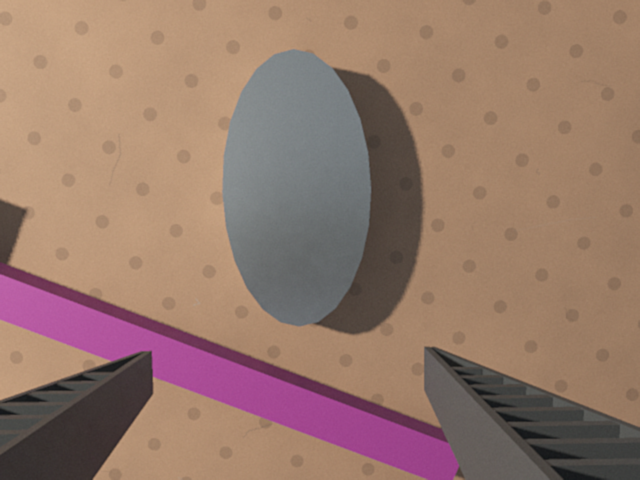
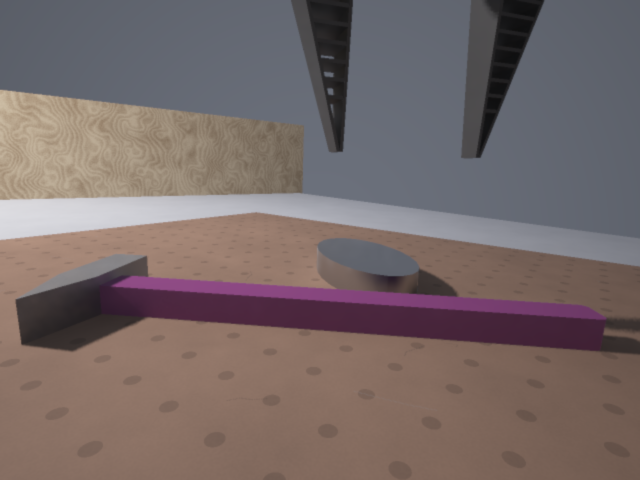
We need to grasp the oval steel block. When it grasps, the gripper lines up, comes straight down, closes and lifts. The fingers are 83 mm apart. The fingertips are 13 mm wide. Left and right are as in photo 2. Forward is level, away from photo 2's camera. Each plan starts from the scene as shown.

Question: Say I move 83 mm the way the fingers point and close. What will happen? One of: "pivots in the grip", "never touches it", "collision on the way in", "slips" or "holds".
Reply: slips

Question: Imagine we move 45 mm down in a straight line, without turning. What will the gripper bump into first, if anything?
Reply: Nothing

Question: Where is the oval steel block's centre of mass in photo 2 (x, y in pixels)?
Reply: (362, 264)

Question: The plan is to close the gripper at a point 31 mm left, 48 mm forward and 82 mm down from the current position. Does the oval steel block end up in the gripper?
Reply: No.

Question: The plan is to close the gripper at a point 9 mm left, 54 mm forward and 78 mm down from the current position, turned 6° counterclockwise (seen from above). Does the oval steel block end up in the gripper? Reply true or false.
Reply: true

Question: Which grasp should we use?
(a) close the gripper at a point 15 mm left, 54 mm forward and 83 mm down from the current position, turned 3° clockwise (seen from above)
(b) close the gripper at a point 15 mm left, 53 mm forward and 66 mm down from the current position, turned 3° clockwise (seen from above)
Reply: (a)

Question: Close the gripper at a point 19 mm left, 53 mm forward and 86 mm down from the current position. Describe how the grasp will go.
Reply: It's held firmly, and lifts cleanly.

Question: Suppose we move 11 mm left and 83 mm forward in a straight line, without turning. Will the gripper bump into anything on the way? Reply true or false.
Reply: false

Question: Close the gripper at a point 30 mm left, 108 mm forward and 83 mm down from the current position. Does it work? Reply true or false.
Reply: false

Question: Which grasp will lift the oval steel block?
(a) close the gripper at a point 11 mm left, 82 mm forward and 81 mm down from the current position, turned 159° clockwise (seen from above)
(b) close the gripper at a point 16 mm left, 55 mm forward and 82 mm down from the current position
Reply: (b)

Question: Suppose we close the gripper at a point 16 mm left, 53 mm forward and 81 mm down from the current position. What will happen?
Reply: It's held firmly, and lifts cleanly.

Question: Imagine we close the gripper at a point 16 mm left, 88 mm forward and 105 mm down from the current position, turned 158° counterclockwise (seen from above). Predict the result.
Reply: A finger hits the table on the way in.
